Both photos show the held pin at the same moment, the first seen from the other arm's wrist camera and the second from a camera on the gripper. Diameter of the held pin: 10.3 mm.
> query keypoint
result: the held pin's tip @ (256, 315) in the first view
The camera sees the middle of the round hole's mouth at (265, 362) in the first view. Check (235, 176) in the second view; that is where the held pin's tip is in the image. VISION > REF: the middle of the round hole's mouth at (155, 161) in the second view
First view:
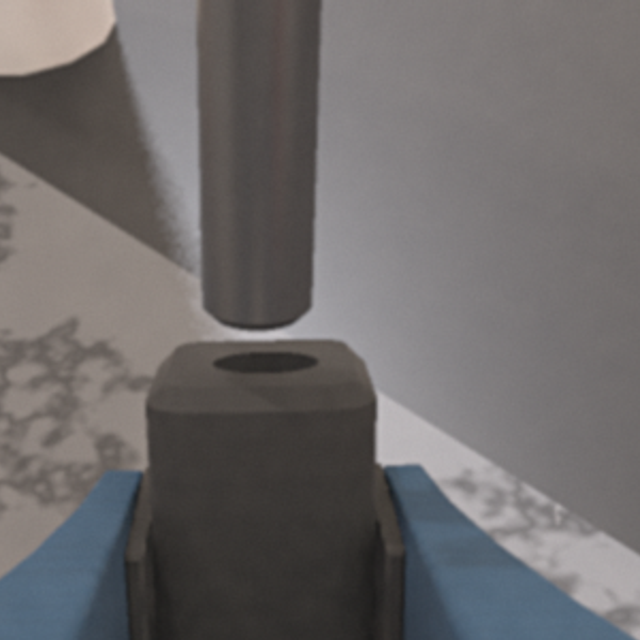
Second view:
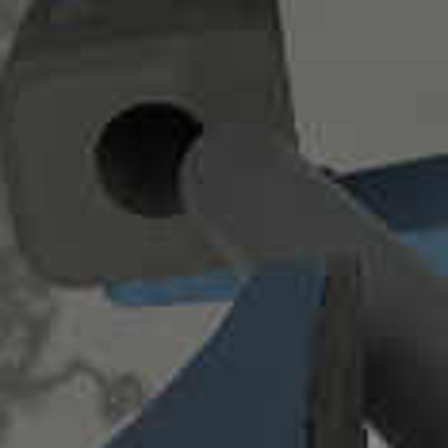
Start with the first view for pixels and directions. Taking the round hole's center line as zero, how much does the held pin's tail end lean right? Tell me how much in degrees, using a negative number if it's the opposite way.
+1

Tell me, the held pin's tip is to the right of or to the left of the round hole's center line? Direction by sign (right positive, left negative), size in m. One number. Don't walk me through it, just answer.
-0.001

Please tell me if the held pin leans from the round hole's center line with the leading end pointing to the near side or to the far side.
Far side

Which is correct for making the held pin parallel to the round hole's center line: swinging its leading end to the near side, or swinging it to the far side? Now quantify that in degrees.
Near side, 12 degrees

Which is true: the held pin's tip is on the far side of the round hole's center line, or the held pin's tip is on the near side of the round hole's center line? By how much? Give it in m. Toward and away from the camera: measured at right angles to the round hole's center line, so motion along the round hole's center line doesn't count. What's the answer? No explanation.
Near side, 0.007 m

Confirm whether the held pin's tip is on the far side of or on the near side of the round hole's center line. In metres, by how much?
Near side, 0.007 m
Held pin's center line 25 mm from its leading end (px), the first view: (258, 29)
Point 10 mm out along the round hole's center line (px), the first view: (264, 260)
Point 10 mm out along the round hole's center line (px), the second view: (152, 193)
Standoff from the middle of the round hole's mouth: 0.006 m
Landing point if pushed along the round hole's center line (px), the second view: (235, 158)
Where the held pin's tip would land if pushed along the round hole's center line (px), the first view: (258, 377)
